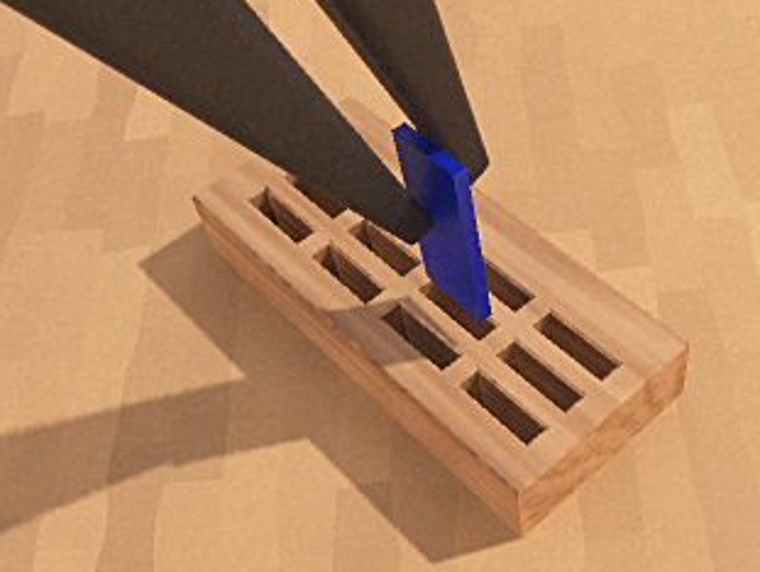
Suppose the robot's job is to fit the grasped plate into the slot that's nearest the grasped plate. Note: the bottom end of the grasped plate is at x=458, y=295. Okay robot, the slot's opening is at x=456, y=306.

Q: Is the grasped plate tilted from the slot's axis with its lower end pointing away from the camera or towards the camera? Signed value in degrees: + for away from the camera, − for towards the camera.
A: -2

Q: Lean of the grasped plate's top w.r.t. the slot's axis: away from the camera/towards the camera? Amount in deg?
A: away, 2°

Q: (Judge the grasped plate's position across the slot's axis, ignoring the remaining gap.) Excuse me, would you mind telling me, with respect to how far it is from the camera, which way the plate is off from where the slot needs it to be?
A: Too near the camera

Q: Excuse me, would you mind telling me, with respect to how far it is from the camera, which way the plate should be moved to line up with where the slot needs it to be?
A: Farther from the camera
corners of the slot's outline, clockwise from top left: x=416, y=288, x=434, y=274, x=496, y=325, x=478, y=339
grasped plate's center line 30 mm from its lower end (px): x=435, y=184
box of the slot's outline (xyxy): [416, 274, 496, 339]
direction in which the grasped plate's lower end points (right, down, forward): [0.09, 0.58, 0.81]
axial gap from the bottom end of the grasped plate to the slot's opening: 6.9 mm
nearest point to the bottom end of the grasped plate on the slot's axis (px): x=452, y=285
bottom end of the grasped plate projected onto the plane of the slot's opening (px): x=462, y=316
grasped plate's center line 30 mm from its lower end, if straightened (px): x=440, y=188
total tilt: 2°
